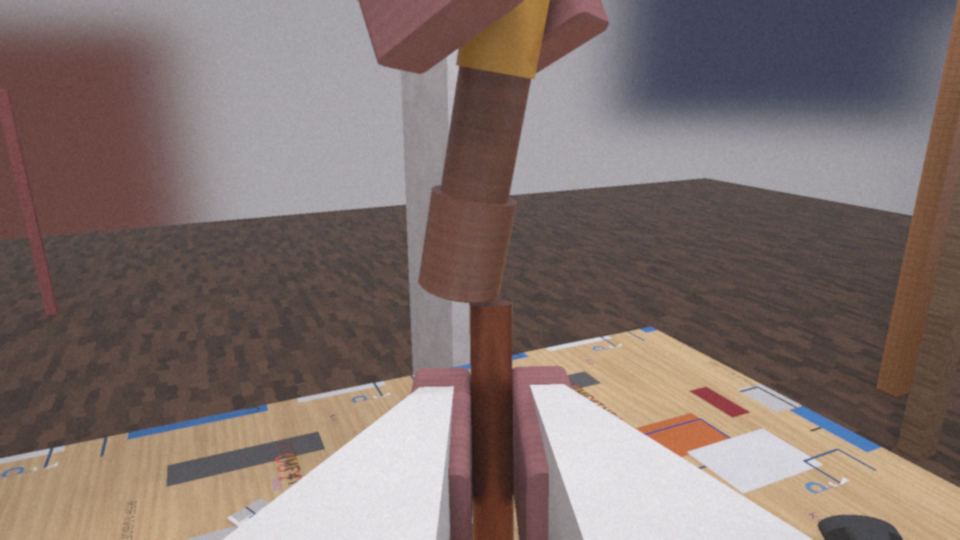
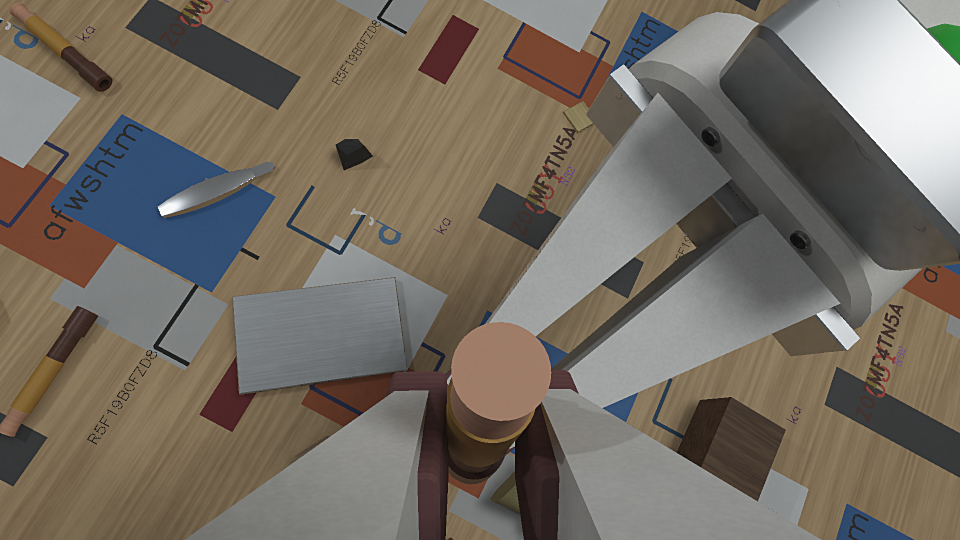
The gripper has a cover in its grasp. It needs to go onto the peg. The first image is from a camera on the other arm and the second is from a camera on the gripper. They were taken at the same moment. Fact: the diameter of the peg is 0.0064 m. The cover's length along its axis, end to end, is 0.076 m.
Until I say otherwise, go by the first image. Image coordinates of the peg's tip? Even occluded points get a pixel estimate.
[490, 302]

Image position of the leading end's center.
[458, 288]

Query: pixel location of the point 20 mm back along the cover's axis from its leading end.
[481, 155]

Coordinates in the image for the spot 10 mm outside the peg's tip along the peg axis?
[489, 235]

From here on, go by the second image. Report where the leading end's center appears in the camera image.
[471, 453]

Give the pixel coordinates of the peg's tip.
[463, 430]

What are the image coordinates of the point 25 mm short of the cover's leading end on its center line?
[476, 438]

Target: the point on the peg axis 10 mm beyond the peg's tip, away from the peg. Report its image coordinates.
[462, 436]

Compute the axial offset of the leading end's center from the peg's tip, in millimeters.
2.1

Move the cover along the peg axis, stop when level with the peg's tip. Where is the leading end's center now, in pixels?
[471, 452]

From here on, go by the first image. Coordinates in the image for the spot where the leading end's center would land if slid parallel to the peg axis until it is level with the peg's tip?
[458, 301]

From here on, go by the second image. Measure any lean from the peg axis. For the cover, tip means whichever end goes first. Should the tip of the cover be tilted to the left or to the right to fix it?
The tip should be tilted to the right.

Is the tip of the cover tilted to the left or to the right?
The tip is tilted to the left.

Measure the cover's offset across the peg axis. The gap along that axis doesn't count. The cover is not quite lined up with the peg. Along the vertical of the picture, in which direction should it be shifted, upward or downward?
Upward

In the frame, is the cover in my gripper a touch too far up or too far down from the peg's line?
down

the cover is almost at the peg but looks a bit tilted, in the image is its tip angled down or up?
its tip is angled down.

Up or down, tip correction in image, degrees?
Up 15°

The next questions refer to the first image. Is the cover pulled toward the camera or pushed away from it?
pushed

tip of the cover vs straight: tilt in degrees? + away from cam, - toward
+11°

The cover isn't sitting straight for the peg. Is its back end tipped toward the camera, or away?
Toward
